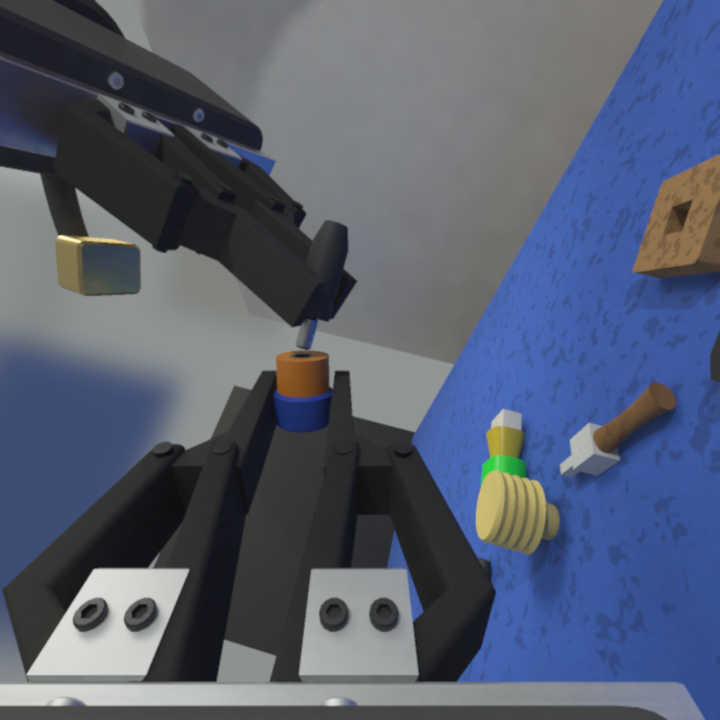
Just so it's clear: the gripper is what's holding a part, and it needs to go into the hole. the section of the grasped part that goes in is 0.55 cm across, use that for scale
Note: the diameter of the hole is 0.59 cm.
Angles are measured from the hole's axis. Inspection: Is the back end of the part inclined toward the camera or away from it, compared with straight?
The back end is inclined 5° away from the camera.
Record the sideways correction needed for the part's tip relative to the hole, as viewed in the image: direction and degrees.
Right, 17°
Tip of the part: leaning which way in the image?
Left
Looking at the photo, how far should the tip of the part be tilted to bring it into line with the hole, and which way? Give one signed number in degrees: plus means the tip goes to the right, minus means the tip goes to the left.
17°
